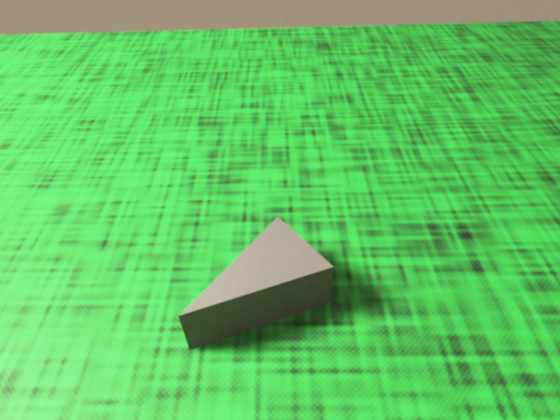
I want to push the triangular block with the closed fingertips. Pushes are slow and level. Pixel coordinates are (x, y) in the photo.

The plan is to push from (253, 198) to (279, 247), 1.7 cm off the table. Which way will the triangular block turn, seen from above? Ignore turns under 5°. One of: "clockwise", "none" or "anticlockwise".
clockwise
